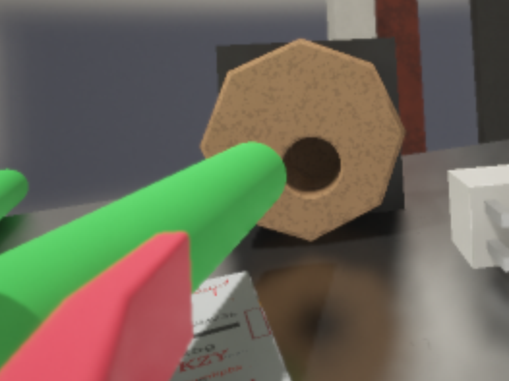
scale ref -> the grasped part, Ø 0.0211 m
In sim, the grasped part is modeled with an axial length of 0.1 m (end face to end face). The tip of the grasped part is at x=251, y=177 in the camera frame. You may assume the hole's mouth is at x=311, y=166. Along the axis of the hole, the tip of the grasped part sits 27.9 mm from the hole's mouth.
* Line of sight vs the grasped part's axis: 19.2 deg
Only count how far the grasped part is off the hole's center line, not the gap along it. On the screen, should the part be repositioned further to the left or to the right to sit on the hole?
It should be repositioned further to the right.
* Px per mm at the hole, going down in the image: 2.8
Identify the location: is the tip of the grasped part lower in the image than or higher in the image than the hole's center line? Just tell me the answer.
Higher
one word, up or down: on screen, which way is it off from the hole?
up
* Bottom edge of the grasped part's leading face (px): x=250, y=212
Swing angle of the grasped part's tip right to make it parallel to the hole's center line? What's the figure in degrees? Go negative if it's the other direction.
-5.1
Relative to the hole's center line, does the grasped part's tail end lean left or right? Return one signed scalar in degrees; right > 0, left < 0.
-5.1
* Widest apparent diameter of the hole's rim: 60 px
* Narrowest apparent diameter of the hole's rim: 58 px
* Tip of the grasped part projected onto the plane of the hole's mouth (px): x=266, y=161
